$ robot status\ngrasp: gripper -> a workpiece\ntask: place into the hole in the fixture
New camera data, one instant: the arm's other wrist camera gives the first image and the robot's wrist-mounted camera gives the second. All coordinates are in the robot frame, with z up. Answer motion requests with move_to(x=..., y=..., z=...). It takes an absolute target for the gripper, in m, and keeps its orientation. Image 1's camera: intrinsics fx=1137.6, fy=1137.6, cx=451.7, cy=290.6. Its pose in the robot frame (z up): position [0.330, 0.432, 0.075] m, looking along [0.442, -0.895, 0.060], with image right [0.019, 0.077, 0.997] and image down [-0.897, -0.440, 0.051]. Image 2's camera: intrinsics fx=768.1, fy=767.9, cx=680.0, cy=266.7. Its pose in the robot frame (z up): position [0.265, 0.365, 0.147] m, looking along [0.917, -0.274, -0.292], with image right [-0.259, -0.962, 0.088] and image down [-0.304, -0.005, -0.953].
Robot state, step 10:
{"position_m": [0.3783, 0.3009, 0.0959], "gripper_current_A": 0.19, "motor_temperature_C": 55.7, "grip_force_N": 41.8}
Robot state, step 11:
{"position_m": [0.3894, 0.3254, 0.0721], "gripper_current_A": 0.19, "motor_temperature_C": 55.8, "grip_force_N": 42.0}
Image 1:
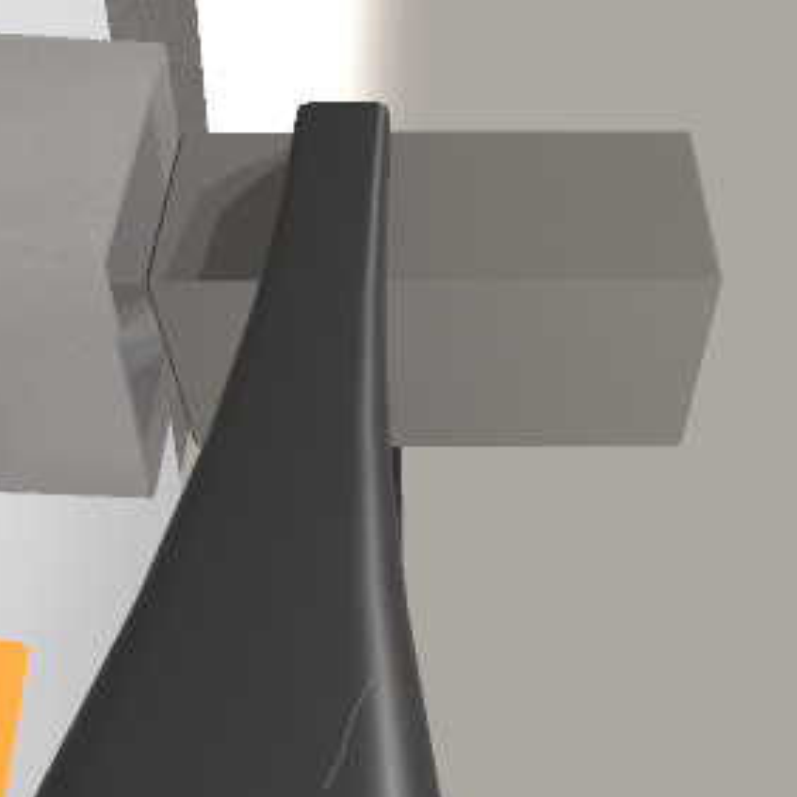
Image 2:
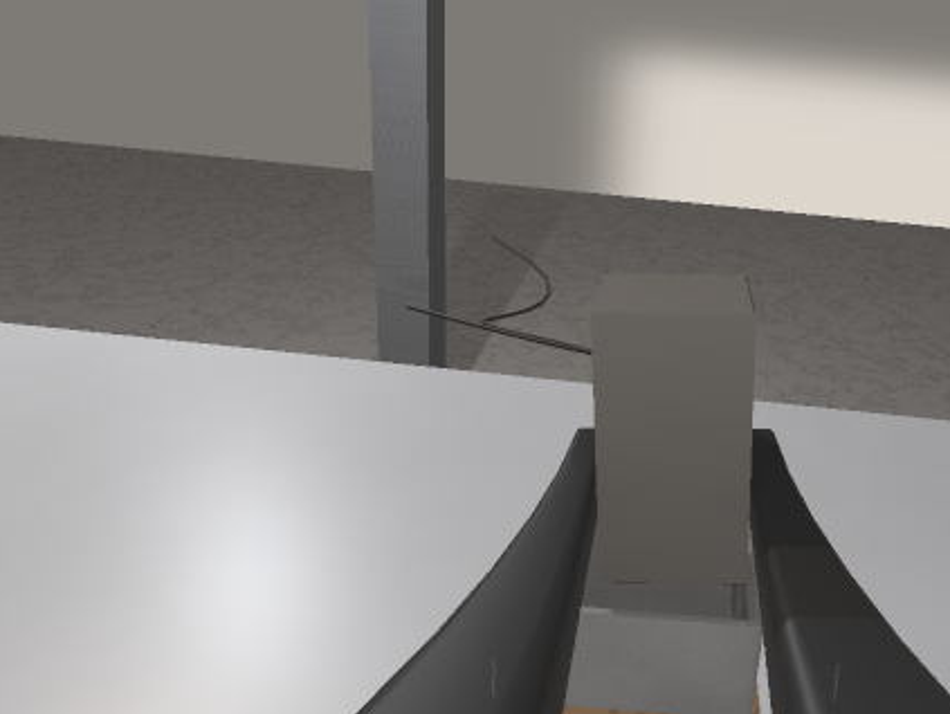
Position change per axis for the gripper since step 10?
[0.0111, 0.0245, -0.0238]

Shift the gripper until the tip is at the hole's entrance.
move_to(x=0.3902, y=0.3273, z=0.0694)

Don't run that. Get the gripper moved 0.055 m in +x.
move_to(x=0.4444, y=0.3254, z=0.0721)
